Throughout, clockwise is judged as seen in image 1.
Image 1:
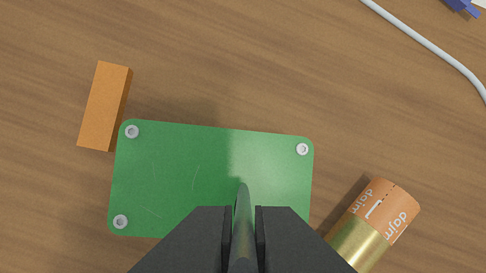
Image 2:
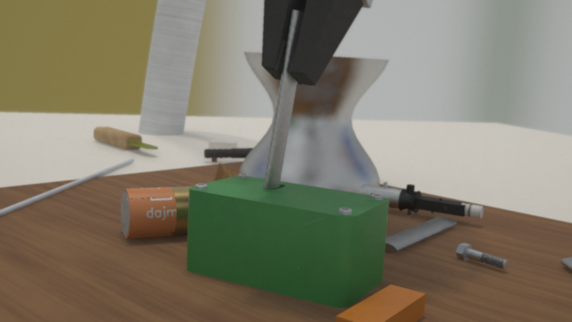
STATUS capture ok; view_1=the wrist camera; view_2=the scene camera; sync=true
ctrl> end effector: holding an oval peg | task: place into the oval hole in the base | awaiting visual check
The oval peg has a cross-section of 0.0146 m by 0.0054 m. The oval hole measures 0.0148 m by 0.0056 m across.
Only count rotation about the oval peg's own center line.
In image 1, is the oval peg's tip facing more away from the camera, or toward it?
away

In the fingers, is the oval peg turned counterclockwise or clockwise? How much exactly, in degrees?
0°
